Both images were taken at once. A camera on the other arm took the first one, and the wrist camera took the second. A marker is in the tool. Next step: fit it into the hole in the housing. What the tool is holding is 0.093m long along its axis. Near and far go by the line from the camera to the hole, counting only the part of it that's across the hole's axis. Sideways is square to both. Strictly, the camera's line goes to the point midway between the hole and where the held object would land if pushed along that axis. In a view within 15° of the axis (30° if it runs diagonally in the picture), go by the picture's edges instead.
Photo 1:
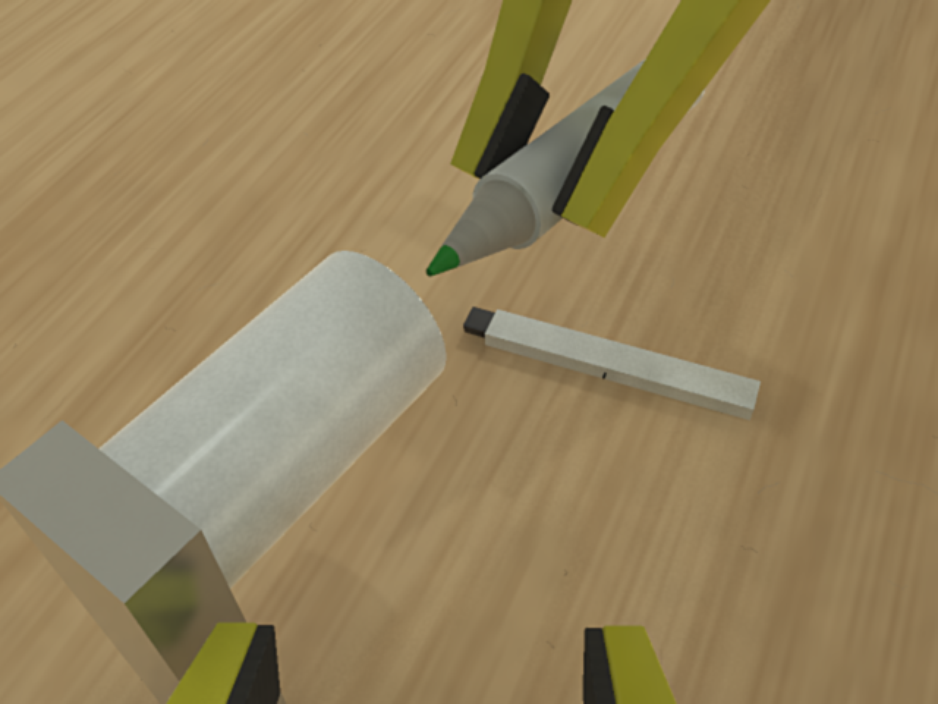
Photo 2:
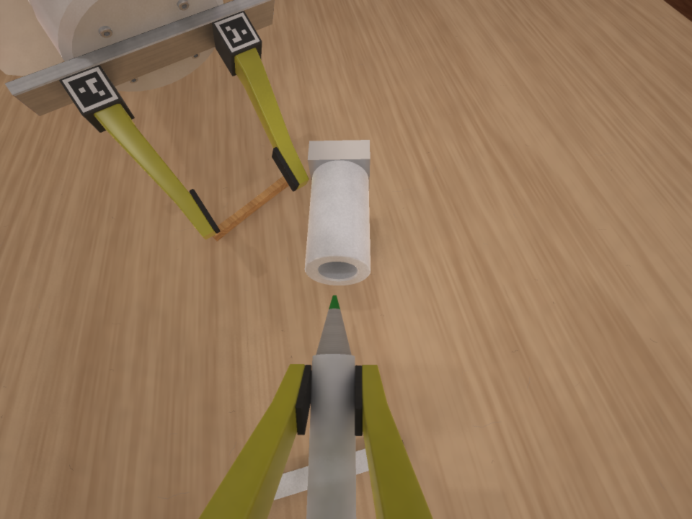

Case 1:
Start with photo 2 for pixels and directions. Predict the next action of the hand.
Swing the marker's tail end 7.0° towards the camera, pivoting on its leading end. Move the marker 0.9 mm right and 1.6 mm away from the camera. Then push it straight in.
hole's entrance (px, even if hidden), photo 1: (384, 316)
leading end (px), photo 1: (428, 272)
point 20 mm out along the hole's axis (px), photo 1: (456, 249)
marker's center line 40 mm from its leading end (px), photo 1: (553, 174)
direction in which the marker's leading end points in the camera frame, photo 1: [-0.60, 0.54, -0.59]
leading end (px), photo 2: (334, 295)
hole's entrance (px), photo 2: (337, 272)
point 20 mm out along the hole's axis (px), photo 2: (336, 318)
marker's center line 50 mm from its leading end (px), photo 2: (332, 437)
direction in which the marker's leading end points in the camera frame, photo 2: [0.00, -0.93, 0.38]
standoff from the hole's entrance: 11.3 mm
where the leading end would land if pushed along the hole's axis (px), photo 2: (335, 270)
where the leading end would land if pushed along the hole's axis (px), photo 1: (386, 311)

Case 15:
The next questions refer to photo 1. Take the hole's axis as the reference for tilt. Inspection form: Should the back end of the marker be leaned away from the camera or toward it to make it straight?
The back end should be leaned 6.2° toward the camera.

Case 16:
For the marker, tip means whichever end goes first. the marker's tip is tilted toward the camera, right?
yes
